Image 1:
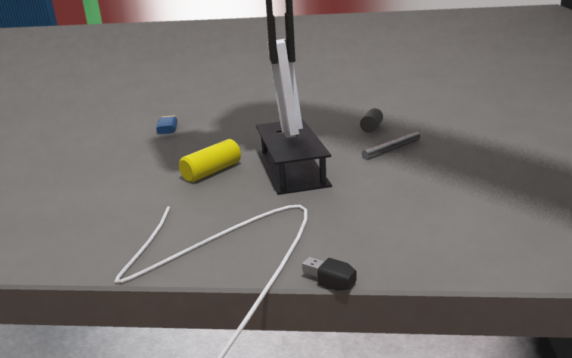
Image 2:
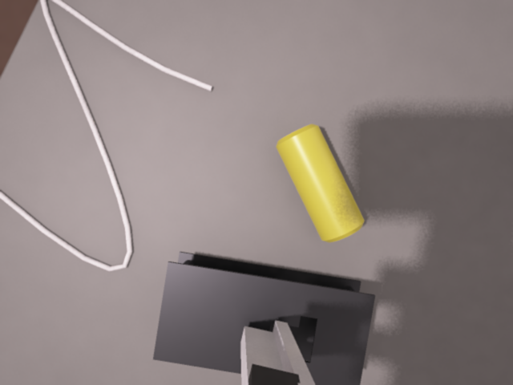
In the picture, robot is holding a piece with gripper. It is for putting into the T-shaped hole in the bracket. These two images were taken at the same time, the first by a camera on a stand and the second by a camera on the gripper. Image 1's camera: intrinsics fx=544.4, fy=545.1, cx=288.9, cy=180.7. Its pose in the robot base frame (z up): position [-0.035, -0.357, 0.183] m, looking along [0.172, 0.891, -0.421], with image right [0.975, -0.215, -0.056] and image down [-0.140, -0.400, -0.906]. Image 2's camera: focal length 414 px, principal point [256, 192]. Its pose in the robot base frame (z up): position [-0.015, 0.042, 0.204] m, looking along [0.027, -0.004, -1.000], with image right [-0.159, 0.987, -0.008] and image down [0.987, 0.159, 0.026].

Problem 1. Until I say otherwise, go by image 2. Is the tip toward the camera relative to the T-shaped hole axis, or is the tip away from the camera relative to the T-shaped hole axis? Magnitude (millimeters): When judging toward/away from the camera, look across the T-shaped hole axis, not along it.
Toward, 2.8 mm
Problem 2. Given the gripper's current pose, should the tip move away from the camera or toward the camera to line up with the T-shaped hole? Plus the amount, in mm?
Away, 2.8 mm
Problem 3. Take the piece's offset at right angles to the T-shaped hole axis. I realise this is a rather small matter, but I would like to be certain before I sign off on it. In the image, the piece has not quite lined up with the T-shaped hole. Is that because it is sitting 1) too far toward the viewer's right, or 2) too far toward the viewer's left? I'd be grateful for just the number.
2
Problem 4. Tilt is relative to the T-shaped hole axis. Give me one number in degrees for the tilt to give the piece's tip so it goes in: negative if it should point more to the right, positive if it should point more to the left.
-3.5°
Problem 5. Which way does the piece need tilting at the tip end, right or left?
Right
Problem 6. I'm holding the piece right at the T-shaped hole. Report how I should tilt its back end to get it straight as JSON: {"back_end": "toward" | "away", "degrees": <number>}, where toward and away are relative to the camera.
{"back_end": "away", "degrees": 4.2}
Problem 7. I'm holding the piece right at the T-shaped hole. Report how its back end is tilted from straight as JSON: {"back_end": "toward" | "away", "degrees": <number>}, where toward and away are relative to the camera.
{"back_end": "toward", "degrees": 4.2}
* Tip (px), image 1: [293, 131]
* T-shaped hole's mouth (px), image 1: [289, 133]
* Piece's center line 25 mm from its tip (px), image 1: [288, 102]
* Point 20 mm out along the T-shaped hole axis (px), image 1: [288, 110]
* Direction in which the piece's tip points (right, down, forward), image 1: [0.15, 0.90, 0.40]
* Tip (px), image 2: [262, 338]
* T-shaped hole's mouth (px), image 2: [291, 337]
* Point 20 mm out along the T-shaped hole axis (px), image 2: [295, 356]
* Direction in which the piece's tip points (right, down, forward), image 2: [-0.04, 0.05, 1.00]
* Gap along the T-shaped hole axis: 5.6 mm
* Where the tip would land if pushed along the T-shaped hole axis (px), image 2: [262, 334]
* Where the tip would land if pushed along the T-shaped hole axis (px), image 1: [293, 138]
